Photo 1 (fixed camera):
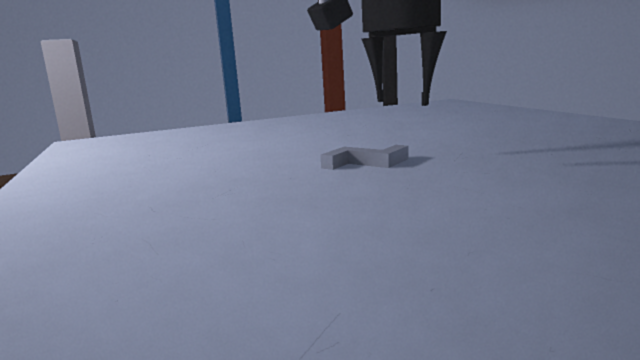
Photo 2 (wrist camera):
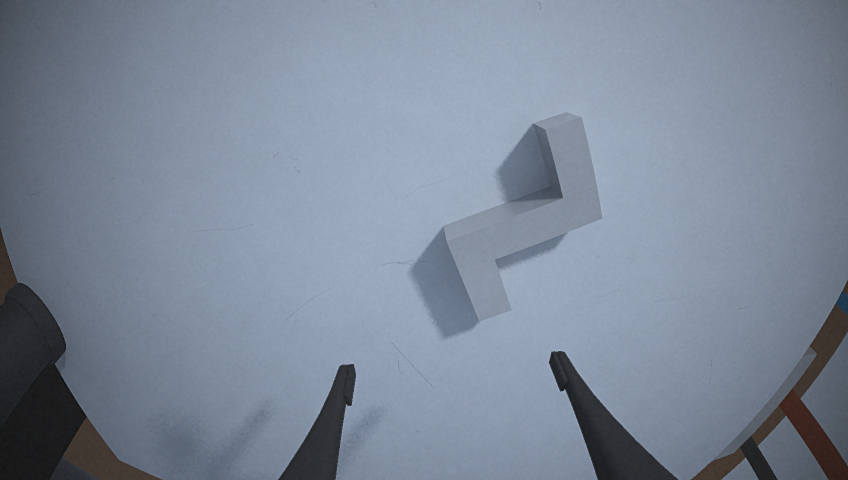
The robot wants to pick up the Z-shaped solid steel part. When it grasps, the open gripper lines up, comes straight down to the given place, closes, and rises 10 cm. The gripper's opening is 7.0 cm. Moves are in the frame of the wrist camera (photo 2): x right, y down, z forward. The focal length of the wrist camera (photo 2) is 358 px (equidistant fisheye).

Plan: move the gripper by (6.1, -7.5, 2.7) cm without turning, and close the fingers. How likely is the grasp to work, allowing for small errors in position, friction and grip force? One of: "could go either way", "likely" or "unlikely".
could go either way

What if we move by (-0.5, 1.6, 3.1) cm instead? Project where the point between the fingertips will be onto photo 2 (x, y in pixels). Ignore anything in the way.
(437, 375)

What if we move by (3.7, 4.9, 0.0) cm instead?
(540, 468)

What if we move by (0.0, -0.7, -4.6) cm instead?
(472, 406)

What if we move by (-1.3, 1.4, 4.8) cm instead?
(420, 358)

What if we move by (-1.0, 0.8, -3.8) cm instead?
(428, 443)

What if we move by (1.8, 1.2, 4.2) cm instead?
(485, 358)

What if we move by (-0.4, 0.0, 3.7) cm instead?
(438, 337)
